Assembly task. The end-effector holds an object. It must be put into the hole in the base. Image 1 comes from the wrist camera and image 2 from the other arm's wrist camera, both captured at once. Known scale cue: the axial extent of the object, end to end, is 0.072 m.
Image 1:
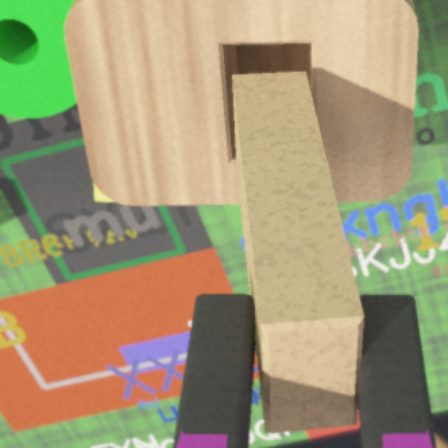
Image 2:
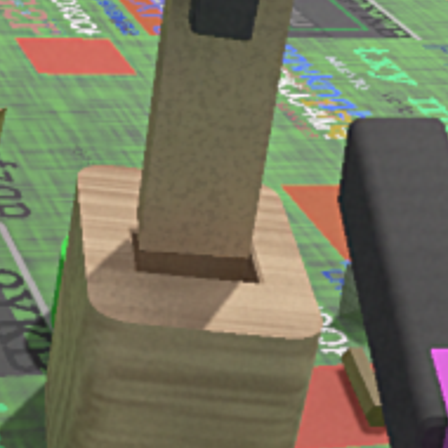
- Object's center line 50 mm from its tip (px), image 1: x=296, y=283
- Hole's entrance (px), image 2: x=194, y=255
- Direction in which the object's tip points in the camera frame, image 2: [-0.10, 0.87, 0.48]

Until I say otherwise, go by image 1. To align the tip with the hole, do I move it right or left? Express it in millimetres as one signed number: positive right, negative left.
-0.2

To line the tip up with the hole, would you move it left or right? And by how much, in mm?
Left, 0.2 mm

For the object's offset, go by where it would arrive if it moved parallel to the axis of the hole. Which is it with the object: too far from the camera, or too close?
Too far from the camera, 1.5 mm.
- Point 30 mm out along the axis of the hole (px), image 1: x=264, y=183
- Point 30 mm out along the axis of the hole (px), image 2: x=218, y=129
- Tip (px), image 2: x=191, y=237

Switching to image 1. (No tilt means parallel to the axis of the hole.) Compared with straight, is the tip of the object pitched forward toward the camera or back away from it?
The tip is pitched forward toward the camera.

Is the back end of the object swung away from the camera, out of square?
Yes
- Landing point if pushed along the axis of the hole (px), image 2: x=188, y=254

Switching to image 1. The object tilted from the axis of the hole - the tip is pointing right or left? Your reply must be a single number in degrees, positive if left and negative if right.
+7
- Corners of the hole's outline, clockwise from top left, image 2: x=131, y=229, x=249, y=241, x=261, y=282, x=137, y=269
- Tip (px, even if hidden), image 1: x=269, y=121
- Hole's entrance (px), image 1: x=270, y=105
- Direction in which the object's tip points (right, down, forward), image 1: [-0.14, -0.64, 0.76]
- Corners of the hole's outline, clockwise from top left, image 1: x=222, y=46, x=311, y=44, x=314, y=160, x=231, y=161
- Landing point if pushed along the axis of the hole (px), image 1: x=270, y=111
